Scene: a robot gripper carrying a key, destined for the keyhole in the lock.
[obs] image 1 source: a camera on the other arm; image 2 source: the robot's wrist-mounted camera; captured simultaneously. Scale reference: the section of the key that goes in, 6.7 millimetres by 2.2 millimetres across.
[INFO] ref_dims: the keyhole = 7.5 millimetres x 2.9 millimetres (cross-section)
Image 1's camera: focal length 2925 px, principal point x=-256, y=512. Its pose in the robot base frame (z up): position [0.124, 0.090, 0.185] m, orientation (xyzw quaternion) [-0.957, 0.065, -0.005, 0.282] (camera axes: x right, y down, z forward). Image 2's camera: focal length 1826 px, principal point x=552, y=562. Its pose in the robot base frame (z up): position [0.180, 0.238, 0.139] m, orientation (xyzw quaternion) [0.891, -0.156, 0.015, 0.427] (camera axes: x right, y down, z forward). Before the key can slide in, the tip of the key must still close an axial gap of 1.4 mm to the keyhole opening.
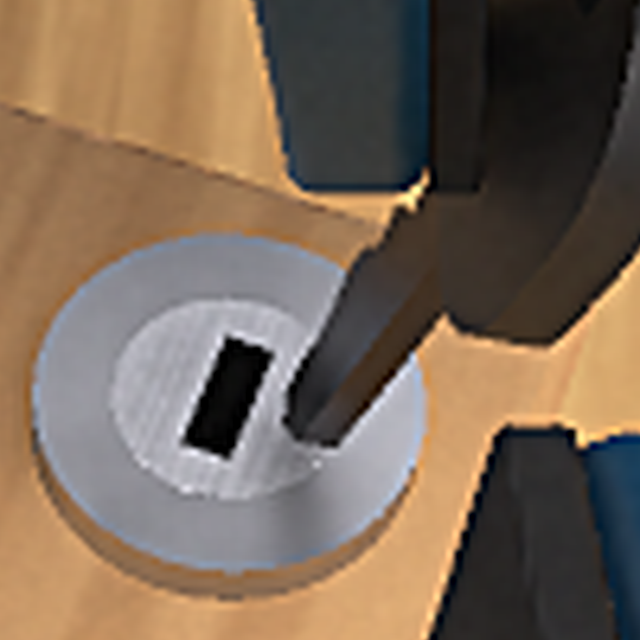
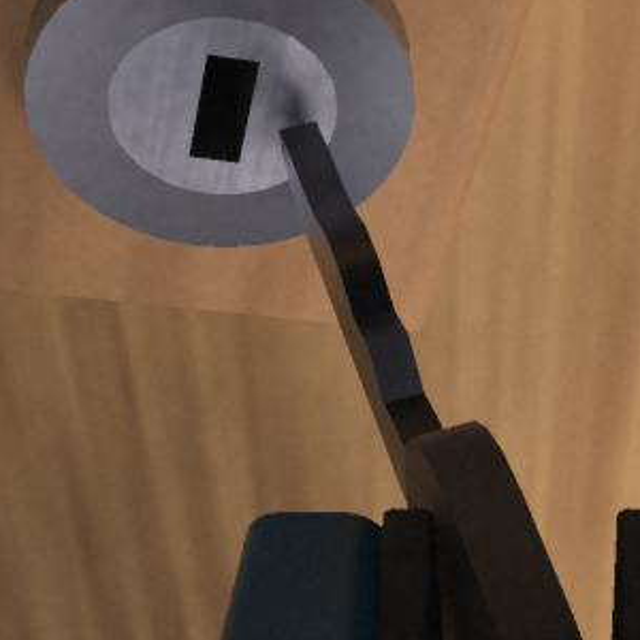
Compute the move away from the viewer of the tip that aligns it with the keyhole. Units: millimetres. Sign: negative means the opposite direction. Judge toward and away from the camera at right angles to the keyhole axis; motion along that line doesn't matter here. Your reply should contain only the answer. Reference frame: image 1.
0.9
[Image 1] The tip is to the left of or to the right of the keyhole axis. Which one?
right
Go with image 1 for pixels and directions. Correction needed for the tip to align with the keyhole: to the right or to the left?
left
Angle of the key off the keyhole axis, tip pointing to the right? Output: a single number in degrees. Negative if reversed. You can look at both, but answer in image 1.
-12
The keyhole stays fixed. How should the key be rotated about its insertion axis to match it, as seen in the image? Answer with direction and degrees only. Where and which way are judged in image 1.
clockwise 17 degrees
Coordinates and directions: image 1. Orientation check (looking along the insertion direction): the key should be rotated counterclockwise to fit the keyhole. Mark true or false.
False
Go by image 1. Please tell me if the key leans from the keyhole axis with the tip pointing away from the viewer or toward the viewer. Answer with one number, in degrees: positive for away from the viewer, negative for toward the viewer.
2
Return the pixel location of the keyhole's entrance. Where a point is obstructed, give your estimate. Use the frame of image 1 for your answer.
x=228, y=397
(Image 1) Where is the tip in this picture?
x=302, y=412
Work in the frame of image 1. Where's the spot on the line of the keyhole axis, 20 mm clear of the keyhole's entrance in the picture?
x=260, y=195
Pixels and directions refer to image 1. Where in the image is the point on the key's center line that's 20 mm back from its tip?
x=430, y=242
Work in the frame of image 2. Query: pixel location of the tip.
x=299, y=138
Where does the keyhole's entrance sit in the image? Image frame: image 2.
x=223, y=109
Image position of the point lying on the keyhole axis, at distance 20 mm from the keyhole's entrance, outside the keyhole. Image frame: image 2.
x=236, y=379
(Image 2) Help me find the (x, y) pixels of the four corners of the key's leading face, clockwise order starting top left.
x=278, y=130, x=315, y=121, x=319, y=146, x=282, y=155
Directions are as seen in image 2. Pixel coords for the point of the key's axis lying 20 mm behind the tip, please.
x=404, y=410
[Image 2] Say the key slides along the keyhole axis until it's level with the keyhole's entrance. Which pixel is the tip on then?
x=297, y=121
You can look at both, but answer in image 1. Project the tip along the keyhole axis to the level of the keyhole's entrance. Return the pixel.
x=300, y=424
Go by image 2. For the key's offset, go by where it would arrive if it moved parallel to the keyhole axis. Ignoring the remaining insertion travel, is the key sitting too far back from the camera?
Yes.
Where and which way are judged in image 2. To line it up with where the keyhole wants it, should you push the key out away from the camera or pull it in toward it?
Pull in
